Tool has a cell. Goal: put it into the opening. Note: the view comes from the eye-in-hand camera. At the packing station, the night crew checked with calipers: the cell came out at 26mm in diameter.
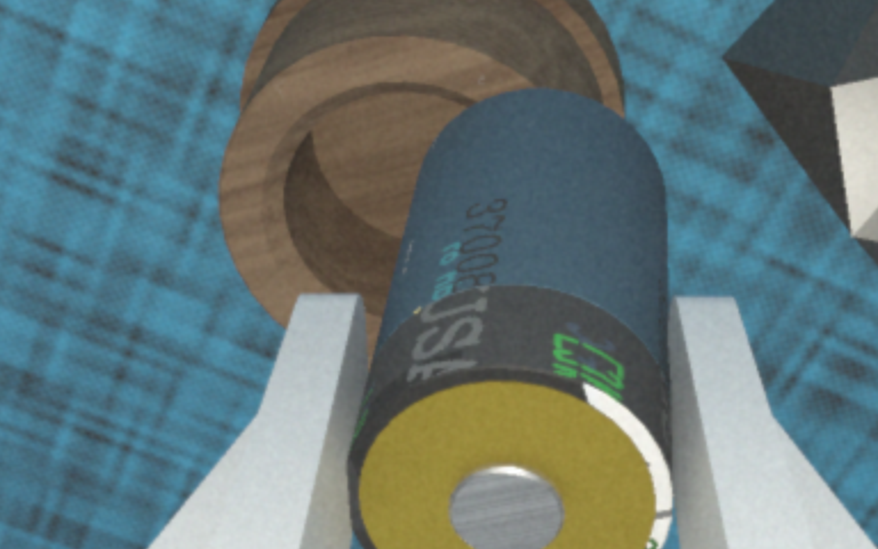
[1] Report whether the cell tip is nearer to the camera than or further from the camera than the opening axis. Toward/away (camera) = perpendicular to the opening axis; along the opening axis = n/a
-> nearer
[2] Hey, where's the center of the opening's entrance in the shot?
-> (410, 222)
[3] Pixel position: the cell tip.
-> (541, 204)
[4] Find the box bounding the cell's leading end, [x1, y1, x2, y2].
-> [416, 87, 665, 310]
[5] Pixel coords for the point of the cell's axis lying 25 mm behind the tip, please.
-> (526, 334)
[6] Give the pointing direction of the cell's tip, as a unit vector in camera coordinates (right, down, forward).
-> [0.05, -0.60, 0.80]
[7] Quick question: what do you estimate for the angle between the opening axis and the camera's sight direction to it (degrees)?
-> 30
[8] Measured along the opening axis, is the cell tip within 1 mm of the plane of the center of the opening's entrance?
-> yes
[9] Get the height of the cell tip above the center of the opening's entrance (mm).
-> 0.2
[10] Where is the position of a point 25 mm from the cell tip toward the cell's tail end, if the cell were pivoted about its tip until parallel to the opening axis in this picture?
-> (526, 334)
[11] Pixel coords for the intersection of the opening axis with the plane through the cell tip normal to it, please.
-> (410, 223)
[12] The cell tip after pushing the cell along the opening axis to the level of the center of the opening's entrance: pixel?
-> (541, 203)
